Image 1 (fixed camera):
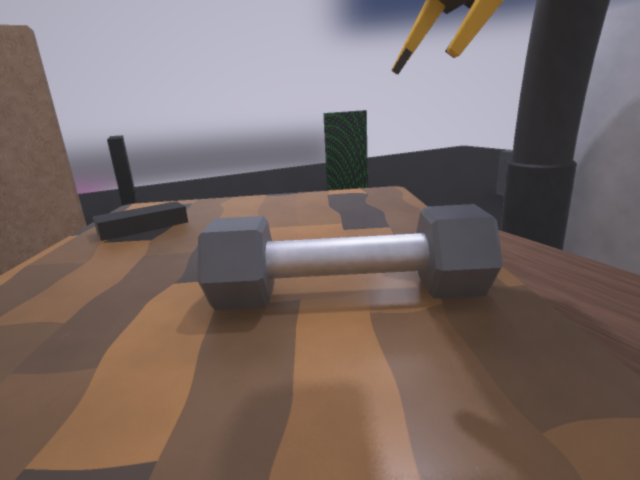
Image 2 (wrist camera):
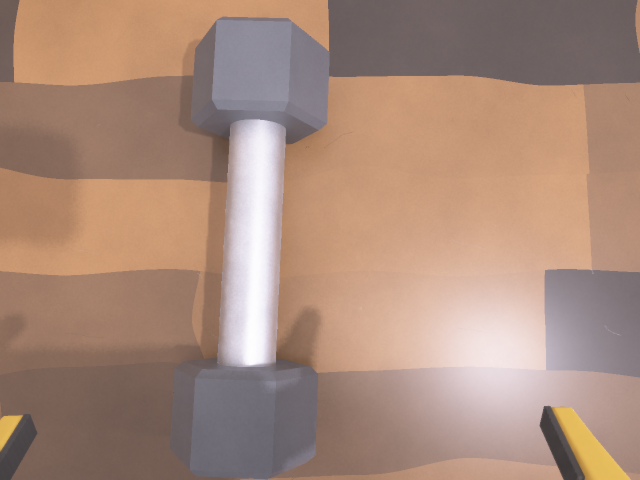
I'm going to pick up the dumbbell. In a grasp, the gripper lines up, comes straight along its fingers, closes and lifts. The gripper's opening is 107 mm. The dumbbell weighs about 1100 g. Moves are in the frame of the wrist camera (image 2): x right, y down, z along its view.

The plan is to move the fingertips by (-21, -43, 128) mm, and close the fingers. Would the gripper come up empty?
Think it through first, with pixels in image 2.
Open fingertips: (135, 230) and (376, 224)
Their height above the table: 15 mm
Way in: clear.
The fingers overlap it by 29 mm from their tips.
Width at the pads: 23 mm
Once gripped, the pads press on it head-on.
Weight: about 1100 g
Center of mass: (252, 243)
The pads can hold that.
Answer: No
